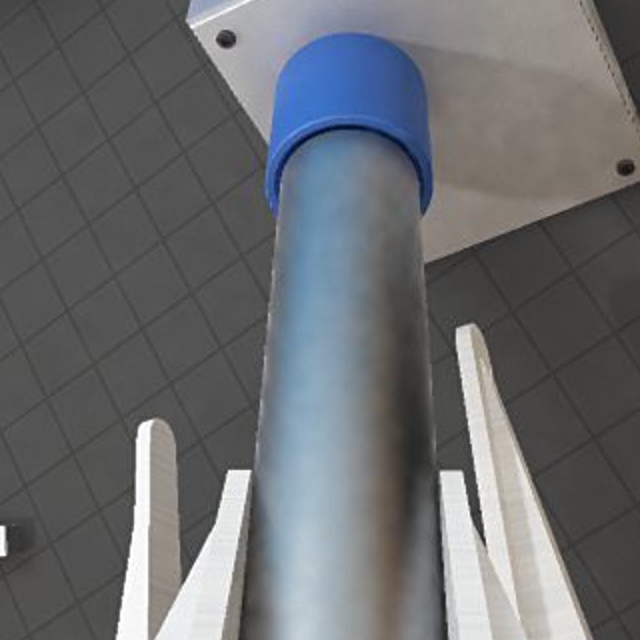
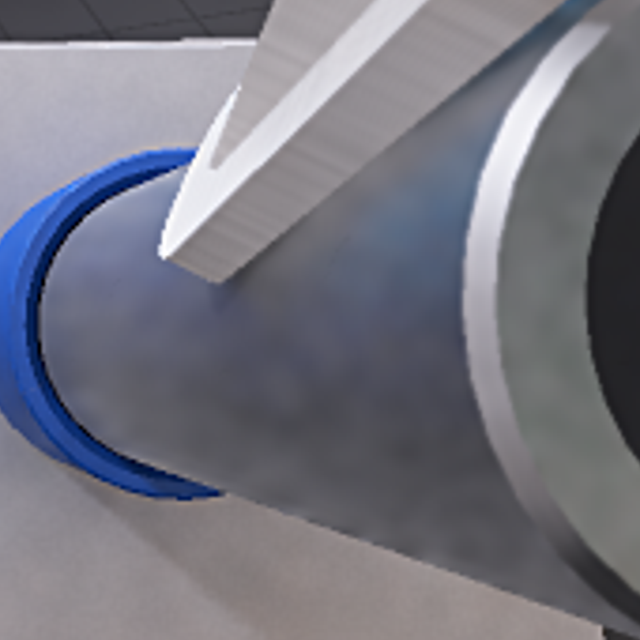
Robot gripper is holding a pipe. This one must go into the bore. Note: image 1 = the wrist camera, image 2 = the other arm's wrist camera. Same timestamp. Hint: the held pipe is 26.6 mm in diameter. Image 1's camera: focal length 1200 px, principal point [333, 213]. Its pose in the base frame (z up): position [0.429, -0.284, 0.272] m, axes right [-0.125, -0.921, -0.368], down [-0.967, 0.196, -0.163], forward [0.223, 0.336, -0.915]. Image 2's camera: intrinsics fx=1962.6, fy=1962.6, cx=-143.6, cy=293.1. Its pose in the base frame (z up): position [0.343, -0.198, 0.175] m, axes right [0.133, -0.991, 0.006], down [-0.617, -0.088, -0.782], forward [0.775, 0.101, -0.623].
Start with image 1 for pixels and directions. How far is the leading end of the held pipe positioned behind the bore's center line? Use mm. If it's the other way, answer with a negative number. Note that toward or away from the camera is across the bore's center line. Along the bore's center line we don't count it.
0
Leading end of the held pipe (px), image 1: [349, 187]
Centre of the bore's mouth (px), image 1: [349, 187]
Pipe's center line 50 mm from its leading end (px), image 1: [347, 370]
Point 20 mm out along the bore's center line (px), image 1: [348, 252]
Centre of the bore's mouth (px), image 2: [182, 323]
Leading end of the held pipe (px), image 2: [183, 323]
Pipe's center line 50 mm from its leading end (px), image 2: [334, 318]
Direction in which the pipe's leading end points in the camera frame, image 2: [-0.04, 0.02, 1.00]
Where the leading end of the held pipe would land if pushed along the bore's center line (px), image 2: [182, 323]
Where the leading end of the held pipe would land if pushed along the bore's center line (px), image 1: [349, 187]
